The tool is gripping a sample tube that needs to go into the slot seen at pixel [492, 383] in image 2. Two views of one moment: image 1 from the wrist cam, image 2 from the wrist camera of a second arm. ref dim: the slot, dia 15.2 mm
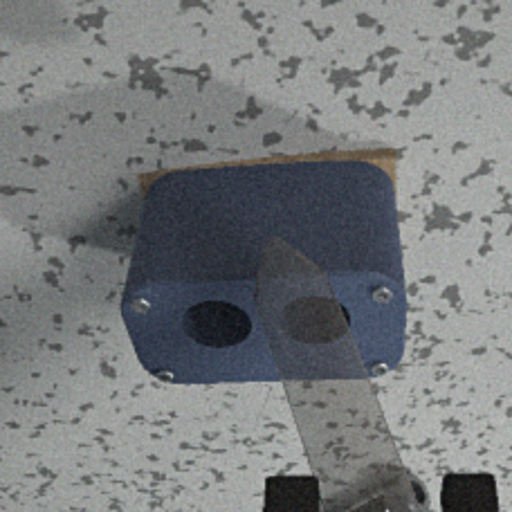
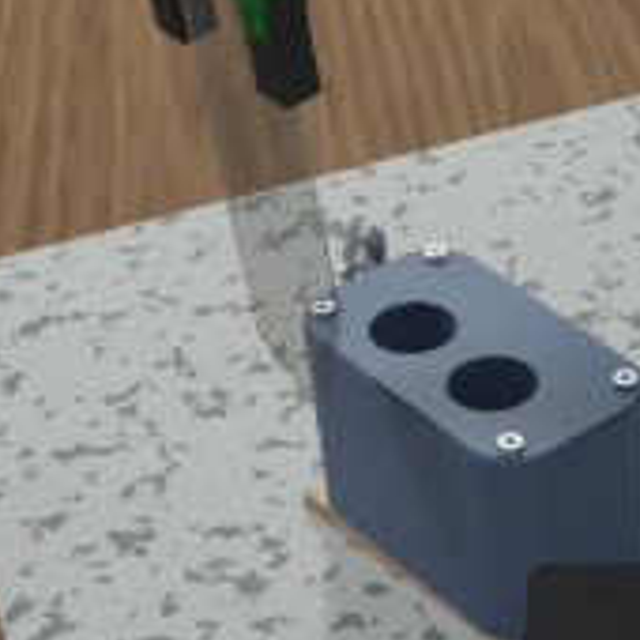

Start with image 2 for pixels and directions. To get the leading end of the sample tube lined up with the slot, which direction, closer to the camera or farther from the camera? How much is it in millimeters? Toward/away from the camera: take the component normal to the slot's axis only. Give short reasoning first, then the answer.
Image 2: tip at [314, 394], slot at [492, 383]
Image 1: tip at [273, 243], slot at [216, 325]
Let g be the gap along the axis, d the offset away from image 2's camera, and s the offset to the right in image 2
s ≈ -28.7 mm
In image 2 it looks 0.1 mm out along the axis: 0.8 g + 0.6 d + 0.03 s = 0.1
In image 1 it looks 8.7 mm across the axis (right is positive): 0.94 d - 0.35 s = 8.7
Solving: g = 2.3 mm, d = -1.4 mm
Answer: Farther, 1.4 mm
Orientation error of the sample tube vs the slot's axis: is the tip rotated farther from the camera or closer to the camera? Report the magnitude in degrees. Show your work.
If it were straight, the sample tube would be seen about 54° from end-on
It's seen about 71° from end-on
Its rear end leans 71 - 54 = 17° farther from the camera, so its tip points closer to the camera
Answer: Closer, 17°
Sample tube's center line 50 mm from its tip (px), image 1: [359, 473]
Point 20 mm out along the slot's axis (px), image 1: [208, 399]
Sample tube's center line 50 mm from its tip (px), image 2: [246, 79]
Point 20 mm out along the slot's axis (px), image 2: [485, 279]
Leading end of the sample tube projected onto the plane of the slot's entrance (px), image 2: [316, 406]
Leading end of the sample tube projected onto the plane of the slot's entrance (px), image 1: [273, 235]
